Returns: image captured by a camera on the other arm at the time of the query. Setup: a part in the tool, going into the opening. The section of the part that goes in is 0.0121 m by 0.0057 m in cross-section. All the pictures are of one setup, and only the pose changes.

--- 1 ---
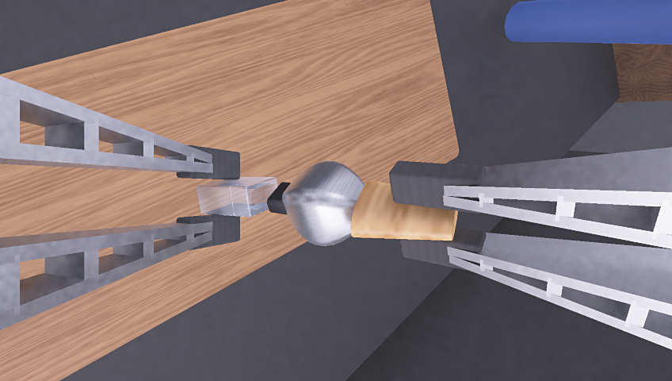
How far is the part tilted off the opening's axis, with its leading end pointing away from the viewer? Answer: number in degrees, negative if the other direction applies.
-6.0

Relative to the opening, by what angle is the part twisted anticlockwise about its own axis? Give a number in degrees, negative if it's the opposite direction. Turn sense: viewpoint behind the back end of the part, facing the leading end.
+22.3

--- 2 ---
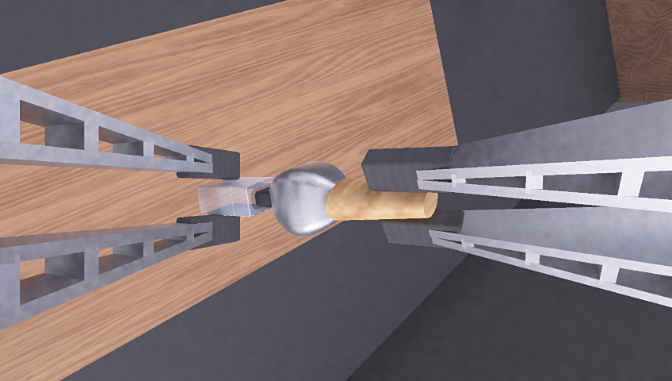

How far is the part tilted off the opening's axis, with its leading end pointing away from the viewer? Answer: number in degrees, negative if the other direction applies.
0.0

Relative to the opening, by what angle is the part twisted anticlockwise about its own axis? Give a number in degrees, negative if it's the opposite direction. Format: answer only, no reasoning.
0.0

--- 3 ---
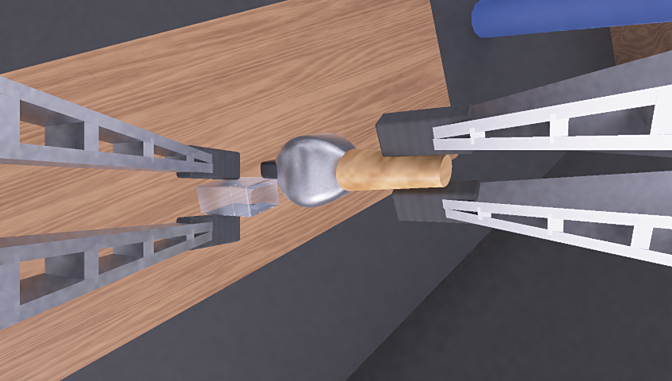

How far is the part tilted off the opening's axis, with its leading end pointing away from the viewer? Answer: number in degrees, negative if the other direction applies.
-0.4

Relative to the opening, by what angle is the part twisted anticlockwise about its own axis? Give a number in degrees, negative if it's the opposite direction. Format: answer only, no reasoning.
-2.1

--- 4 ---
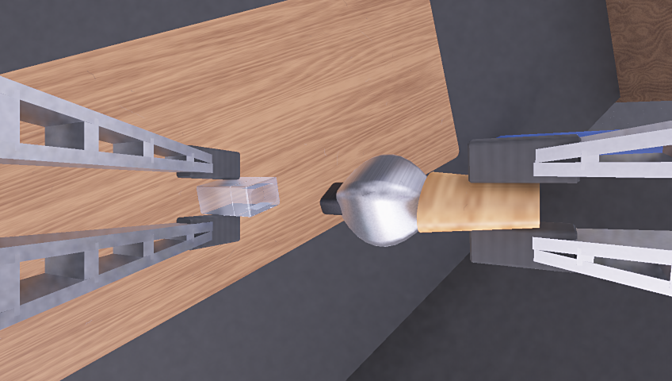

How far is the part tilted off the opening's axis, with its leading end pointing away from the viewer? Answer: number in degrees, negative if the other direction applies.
0.0

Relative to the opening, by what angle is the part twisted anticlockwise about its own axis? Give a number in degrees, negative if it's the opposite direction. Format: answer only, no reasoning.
+19.2
